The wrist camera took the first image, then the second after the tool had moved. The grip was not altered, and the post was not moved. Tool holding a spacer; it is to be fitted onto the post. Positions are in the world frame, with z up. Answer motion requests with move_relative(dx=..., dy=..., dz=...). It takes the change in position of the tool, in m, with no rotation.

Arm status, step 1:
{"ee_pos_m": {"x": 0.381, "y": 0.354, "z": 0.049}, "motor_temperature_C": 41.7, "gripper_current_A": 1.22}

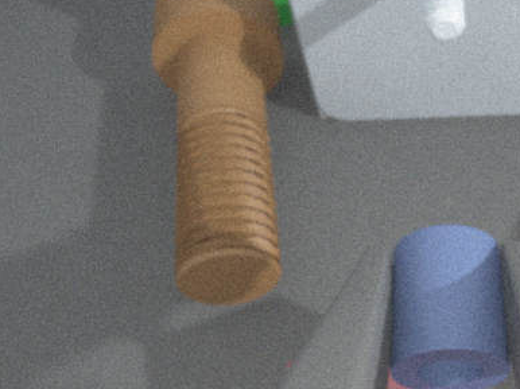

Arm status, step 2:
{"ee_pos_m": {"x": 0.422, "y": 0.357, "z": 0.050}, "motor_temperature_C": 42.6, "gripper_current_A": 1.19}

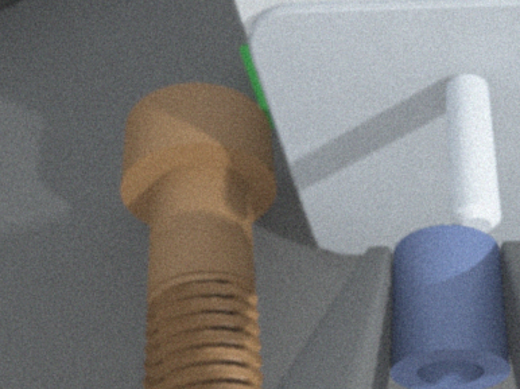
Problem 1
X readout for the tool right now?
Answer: 0.422
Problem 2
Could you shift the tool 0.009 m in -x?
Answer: move_relative(dx=-0.009, dy=0.000, dz=0.000)
